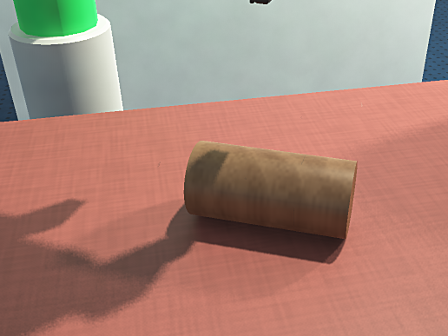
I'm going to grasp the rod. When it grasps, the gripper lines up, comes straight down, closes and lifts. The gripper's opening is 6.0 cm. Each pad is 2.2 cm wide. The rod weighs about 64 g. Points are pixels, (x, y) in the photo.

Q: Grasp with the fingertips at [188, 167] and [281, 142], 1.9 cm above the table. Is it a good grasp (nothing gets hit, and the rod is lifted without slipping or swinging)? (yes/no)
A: no
